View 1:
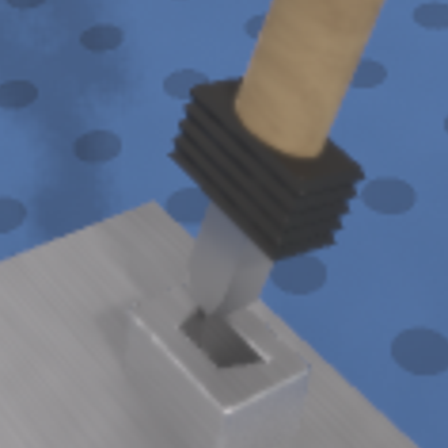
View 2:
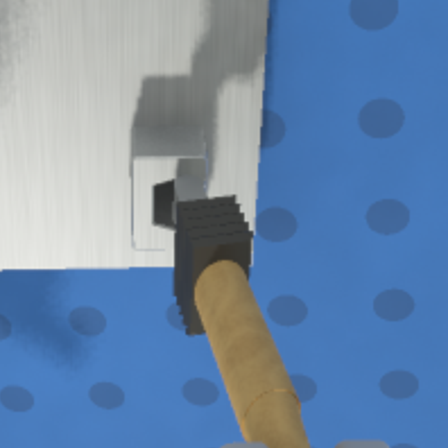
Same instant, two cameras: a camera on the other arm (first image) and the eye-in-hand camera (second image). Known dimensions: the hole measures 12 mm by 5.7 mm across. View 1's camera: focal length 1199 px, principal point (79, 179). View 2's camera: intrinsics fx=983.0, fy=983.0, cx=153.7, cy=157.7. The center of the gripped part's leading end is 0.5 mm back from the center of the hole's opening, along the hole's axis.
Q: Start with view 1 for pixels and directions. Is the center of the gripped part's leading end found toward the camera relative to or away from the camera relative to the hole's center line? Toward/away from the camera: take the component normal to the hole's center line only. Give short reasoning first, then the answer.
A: View 1: tip at (207, 306), hole at (217, 337)
View 2: tip at (179, 185), hole at (169, 205)
Let g be the gap along the axis, d the offset away from view 1's camera, and s the offset to the right in view 1
s ≈ -1.8 mm
In view 1 it looks 3.6 mm out along the axis: 0.71 g + 0.7 d + 0.01 s = 3.6
In view 2 it looks -3.4 mm out along the axis: 0.55 g - 0.57 d + 0.61 s = -3.4
Solving: g = 0.6 mm, d = 4.6 mm
Final answer: away
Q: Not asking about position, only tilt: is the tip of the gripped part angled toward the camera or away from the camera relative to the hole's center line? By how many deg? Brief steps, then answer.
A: If it were straight, the gripped part would be seen about 47° from end-on
It's seen about 51° from end-on
Its back end leans 51 - 47 = 4° away from the camera, so its tip points toward the camera
Final answer: toward, 4 deg
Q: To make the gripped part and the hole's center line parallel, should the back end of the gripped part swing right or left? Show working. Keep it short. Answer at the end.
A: Tip at (207, 306)
30 mm back along its center line: (283, 110)
If it were straight, that would be at (232, 109)
The difference has a component of 51.7 px right
At about 9.02 px/mm, that's 51.7 / 9.02 = 5.7 mm
Its back end leans asin(5.7 / 30) = 11° that way, so its tip points left
Final answer: left
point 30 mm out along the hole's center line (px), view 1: (244, 139)
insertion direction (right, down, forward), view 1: [-0.03, 0.79, 0.61]
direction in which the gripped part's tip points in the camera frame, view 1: [-0.23, 0.79, 0.58]
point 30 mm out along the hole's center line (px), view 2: (177, 309)
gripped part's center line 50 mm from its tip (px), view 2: (261, 394)
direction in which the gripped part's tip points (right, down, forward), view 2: [-0.21, -0.57, 0.80]
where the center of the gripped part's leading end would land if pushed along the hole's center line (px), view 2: (179, 183)
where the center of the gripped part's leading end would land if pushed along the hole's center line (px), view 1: (206, 309)
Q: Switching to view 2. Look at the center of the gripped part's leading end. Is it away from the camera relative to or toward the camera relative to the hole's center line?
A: toward
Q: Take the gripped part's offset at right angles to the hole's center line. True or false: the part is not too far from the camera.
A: True
